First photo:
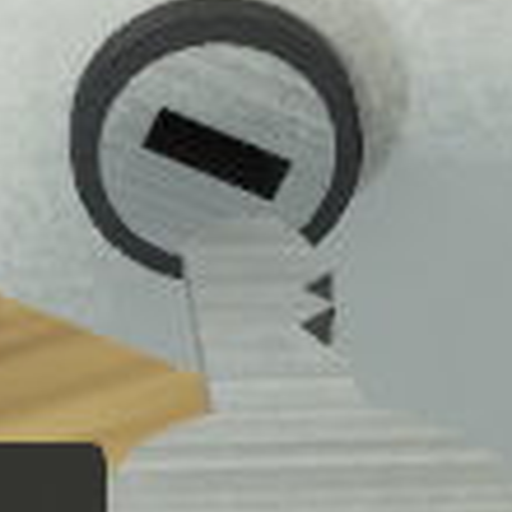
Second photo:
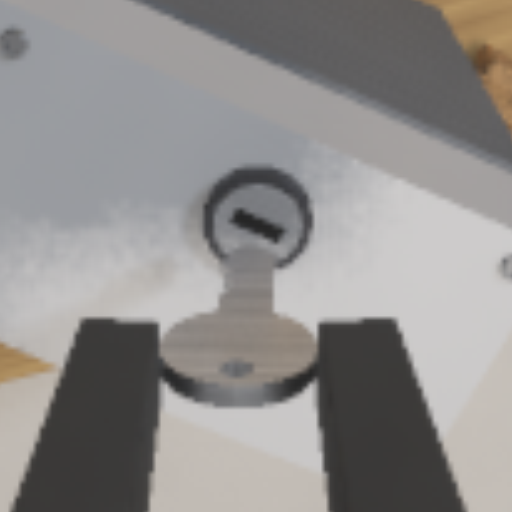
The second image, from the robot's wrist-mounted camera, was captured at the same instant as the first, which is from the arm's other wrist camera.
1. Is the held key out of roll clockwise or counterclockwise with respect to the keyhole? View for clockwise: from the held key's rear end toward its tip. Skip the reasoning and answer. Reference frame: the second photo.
counterclockwise
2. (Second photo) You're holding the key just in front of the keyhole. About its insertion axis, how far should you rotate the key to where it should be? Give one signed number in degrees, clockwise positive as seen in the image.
+25°
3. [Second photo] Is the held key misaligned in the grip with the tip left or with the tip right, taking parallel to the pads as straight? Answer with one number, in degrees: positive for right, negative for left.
3
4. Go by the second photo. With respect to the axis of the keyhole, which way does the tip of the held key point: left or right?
right
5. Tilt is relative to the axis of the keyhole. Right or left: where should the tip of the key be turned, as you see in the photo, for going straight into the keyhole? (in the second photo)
left
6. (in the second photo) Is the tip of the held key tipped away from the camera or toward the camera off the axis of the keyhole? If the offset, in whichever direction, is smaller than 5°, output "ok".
ok
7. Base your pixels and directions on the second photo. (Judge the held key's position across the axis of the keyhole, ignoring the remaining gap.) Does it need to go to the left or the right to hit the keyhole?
right
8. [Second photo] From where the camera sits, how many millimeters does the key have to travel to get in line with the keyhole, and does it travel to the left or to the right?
1.2 mm, to the right
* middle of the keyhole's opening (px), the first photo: [217, 154]
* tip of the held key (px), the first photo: [249, 232]
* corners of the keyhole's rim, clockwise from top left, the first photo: [161, 105], [293, 161], [271, 202], [140, 146]
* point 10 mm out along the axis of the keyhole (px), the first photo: [228, 228]
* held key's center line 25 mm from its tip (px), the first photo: [302, 467]
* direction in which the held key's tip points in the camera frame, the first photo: [-0.05, -0.34, 0.94]
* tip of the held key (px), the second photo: [249, 252]
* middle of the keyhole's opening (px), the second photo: [257, 225]
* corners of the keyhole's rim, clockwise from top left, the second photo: [236, 207], [286, 228], [278, 244], [228, 222]
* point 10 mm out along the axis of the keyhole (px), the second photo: [257, 252]
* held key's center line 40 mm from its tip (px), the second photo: [235, 391]
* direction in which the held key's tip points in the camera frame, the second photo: [0.05, -0.28, 0.96]
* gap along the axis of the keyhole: 10.1 mm
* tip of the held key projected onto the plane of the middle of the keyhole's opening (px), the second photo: [250, 224]
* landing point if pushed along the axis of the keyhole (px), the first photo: [237, 156]
